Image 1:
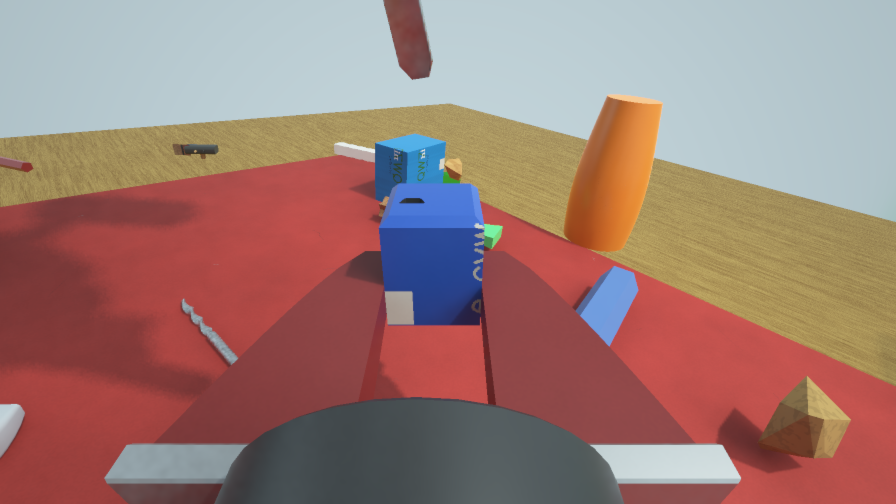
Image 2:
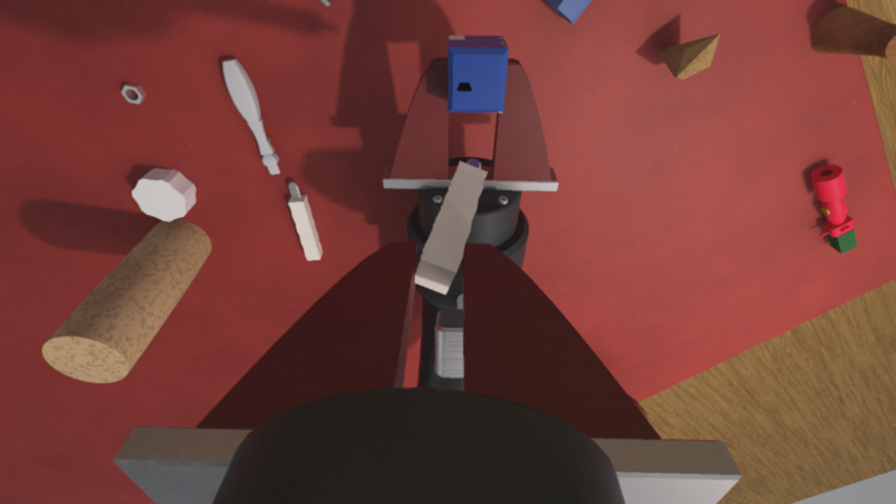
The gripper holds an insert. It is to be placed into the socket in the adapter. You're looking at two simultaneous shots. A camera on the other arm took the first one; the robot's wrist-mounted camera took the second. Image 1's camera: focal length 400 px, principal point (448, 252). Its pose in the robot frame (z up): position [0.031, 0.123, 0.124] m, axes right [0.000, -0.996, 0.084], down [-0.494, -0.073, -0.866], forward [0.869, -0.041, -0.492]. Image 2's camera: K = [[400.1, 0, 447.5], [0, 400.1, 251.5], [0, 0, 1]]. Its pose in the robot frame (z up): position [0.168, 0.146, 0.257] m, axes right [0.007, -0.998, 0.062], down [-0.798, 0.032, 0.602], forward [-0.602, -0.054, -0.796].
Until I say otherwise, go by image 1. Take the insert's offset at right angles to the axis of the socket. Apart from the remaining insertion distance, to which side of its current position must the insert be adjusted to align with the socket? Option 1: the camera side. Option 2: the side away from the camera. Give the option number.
2

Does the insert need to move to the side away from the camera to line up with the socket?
Yes

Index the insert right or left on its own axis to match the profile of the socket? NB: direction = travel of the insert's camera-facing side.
right

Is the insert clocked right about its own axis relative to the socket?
no

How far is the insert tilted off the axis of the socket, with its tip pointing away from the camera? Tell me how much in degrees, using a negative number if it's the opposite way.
3

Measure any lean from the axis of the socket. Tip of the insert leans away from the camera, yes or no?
Yes

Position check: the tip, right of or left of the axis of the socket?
right

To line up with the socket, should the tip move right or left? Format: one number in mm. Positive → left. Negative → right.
3

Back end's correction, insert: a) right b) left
a

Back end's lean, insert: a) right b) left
b
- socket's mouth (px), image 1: (412, 200)
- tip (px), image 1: (422, 77)
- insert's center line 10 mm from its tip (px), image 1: (407, 9)
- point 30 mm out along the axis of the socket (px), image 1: (406, 67)
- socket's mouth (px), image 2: (464, 87)
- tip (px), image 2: (475, 160)
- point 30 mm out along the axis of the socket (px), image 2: (465, 110)
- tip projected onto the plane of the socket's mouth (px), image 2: (473, 132)
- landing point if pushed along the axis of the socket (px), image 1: (426, 235)

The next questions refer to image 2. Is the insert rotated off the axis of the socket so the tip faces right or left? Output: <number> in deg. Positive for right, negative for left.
12

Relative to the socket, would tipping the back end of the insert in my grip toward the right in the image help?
Yes

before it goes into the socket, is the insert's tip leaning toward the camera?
yes

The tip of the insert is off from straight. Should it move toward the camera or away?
away
